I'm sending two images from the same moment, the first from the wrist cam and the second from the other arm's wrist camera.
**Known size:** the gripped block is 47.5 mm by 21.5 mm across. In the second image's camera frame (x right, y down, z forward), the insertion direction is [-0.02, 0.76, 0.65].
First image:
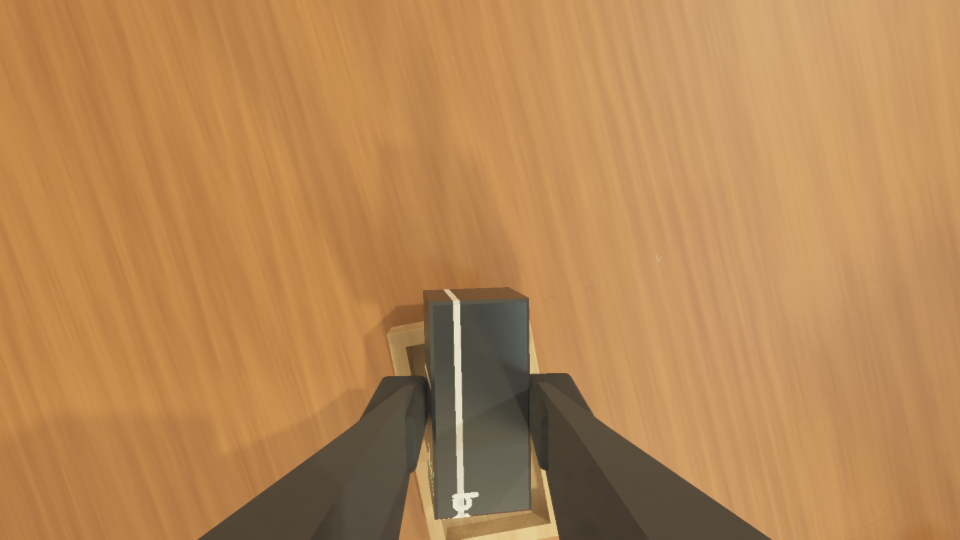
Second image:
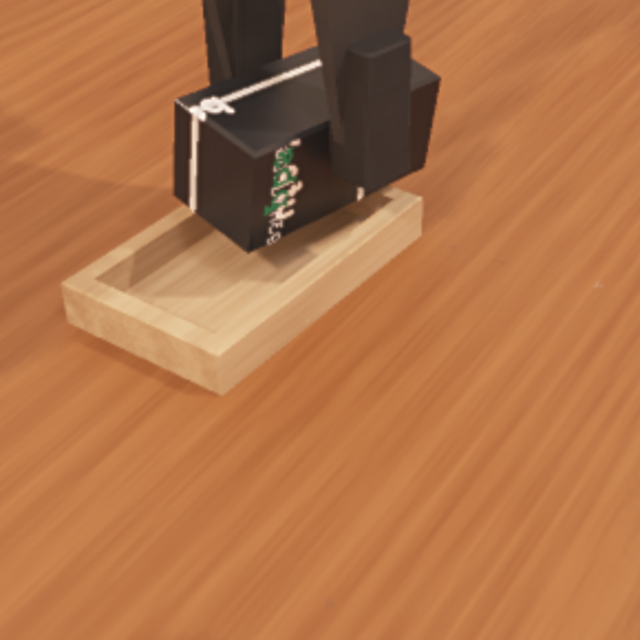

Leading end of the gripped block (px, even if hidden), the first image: (467, 381)
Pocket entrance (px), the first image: (479, 436)
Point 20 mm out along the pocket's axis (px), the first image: (480, 473)
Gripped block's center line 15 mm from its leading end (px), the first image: (477, 399)
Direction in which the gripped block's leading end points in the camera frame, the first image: [-0.16, -0.08, 0.98]
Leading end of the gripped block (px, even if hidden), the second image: (303, 184)
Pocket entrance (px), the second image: (251, 237)
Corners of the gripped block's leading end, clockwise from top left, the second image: (178, 199), (351, 123), (419, 170), (248, 253)
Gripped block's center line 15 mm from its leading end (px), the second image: (310, 118)
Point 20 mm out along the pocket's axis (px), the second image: (244, 142)
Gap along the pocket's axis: 3.7 mm
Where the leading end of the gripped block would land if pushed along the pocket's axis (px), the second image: (303, 200)
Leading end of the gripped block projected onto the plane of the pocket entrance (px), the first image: (467, 376)
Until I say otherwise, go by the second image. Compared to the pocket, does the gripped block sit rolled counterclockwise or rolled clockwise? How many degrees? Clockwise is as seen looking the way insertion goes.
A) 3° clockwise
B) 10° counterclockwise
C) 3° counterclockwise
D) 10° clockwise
D
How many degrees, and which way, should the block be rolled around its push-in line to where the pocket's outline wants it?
10° counterclockwise.
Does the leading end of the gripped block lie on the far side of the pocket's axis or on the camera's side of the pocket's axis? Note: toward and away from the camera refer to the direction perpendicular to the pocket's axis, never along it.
Far side
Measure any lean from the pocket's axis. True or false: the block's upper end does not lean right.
false
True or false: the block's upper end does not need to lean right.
true
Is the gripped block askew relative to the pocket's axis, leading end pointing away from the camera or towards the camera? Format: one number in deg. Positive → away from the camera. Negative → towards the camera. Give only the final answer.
+6
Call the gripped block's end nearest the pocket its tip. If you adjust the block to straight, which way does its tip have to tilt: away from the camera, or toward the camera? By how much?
Toward the camera, 6 degrees
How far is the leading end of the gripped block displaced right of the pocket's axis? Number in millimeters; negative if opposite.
+10.6
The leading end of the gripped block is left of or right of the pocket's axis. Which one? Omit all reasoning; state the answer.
Right
